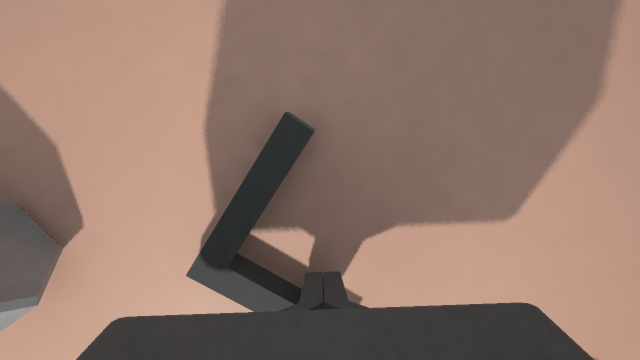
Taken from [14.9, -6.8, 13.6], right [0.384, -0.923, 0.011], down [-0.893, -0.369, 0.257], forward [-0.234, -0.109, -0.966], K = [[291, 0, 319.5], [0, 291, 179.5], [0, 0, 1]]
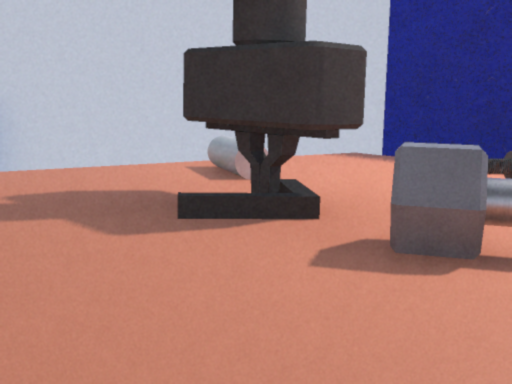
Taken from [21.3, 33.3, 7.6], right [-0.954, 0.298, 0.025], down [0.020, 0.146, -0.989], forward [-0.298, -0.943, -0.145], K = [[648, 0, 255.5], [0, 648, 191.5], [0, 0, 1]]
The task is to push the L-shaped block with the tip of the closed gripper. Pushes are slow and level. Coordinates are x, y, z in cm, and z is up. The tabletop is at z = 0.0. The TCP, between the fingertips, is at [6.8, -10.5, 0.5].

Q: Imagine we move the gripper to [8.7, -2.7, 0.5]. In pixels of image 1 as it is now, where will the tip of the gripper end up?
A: [185, 192]

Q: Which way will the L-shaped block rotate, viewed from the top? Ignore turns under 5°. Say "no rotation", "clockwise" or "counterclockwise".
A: no rotation
